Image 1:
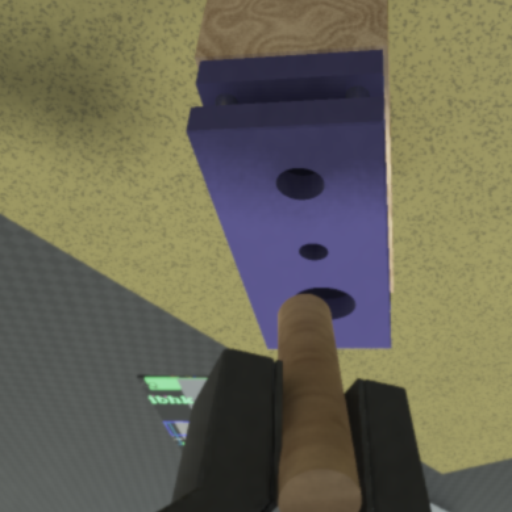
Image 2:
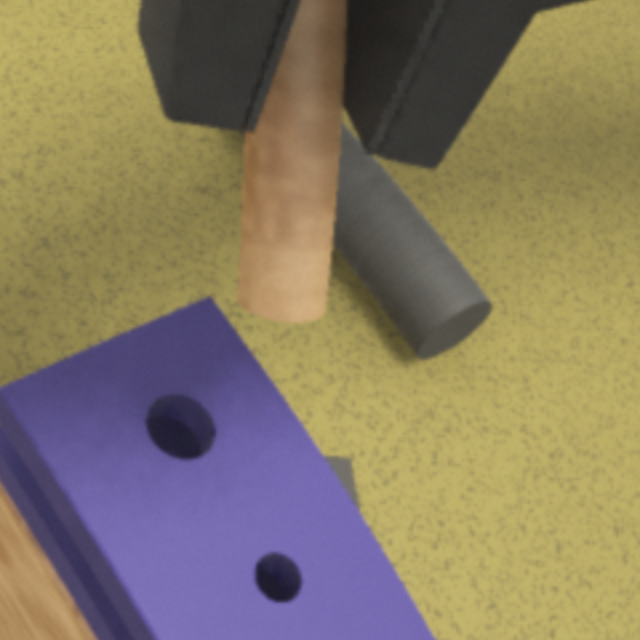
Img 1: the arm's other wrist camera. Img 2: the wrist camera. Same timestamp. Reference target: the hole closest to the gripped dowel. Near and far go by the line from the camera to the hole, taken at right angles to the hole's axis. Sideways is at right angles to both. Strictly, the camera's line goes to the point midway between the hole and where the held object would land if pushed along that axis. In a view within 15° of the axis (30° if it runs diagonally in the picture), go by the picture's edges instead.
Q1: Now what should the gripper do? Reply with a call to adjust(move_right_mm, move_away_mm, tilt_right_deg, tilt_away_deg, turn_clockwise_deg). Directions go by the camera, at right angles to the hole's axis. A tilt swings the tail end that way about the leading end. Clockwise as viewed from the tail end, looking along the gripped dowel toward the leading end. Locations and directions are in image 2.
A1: adjust(-2.0, -1.9, 25, -24, 0)
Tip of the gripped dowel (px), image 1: (304, 318)
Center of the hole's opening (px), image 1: (300, 184)
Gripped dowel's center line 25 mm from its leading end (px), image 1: (310, 389)
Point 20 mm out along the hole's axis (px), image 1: (294, 261)
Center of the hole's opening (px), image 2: (181, 426)
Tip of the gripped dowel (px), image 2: (281, 303)
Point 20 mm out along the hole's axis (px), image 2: (225, 356)
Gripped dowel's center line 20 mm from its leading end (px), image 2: (292, 138)
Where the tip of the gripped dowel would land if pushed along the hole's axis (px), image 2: (198, 425)
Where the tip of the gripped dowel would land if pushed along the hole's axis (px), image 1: (312, 187)
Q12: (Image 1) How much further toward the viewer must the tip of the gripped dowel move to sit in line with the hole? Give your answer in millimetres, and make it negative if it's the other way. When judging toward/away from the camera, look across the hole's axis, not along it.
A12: +0.6
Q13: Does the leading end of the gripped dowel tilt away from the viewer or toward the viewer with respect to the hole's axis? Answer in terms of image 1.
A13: Away
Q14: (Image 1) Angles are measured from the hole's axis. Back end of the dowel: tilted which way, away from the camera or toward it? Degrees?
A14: Toward the camera, 34°
